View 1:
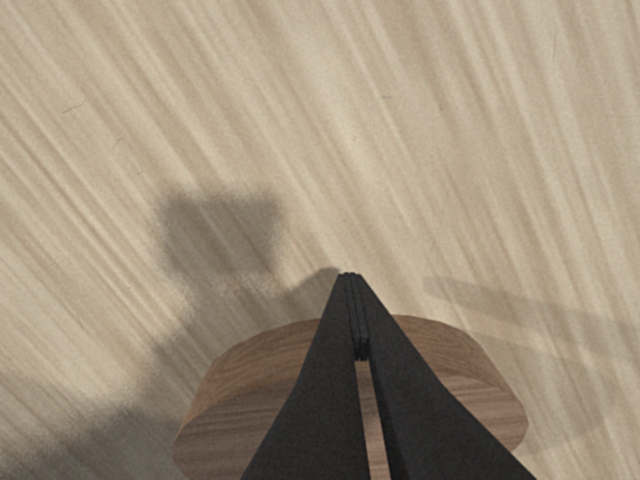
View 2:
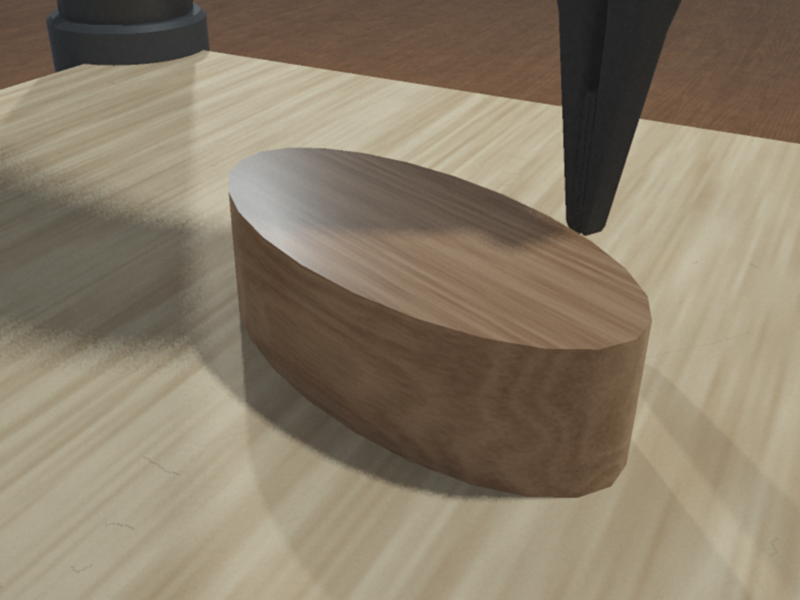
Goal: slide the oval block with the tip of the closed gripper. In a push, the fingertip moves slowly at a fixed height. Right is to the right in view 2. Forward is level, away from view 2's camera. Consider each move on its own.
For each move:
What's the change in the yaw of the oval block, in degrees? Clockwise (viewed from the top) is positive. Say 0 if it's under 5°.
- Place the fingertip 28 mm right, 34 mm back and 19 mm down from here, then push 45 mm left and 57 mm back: 22
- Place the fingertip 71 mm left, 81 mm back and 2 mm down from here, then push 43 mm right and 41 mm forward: -32
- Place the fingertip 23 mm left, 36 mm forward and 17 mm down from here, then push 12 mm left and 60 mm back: 16
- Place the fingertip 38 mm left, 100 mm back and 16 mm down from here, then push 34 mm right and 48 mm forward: -33
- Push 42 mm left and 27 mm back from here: 0
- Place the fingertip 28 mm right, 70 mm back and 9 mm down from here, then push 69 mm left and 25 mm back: 31
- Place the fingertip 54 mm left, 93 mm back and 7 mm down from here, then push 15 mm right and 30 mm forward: -12
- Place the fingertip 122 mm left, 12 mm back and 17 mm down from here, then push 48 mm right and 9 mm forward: 17
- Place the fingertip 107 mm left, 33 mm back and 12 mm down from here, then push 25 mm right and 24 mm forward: 17
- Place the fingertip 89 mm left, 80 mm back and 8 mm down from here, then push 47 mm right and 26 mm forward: -22
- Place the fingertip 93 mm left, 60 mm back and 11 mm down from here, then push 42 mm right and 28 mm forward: 0
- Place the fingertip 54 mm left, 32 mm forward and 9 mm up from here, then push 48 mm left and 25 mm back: -22
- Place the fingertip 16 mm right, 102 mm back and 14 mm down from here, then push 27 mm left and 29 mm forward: 0
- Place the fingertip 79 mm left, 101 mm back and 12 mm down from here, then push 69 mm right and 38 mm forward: -31
